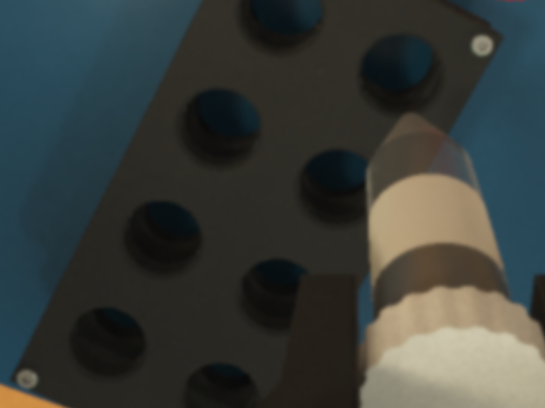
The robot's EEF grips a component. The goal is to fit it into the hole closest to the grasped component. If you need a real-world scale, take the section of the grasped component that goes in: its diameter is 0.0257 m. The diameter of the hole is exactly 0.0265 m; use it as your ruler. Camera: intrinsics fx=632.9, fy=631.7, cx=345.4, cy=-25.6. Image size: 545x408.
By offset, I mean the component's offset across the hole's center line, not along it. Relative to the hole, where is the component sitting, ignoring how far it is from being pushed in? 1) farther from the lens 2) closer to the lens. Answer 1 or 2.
1
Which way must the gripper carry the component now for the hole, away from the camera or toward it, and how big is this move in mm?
Toward the camera, 4.2 mm.
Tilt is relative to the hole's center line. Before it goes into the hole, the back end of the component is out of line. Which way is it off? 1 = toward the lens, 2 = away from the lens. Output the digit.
2
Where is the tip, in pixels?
[410, 122]
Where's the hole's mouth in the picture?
[400, 75]
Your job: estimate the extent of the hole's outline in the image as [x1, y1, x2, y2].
[360, 35, 441, 114]
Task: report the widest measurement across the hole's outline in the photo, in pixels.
82 px
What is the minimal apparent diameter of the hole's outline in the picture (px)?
79 px
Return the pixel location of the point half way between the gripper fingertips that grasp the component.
[443, 310]
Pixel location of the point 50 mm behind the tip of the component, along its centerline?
[434, 263]
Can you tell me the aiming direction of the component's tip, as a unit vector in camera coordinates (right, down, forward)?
[0.00, -0.35, 0.94]
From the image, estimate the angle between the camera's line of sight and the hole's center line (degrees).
17°
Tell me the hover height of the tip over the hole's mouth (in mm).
31.3 mm
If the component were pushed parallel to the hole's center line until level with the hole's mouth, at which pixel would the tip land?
[402, 88]
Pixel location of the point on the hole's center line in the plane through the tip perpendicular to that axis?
[409, 108]
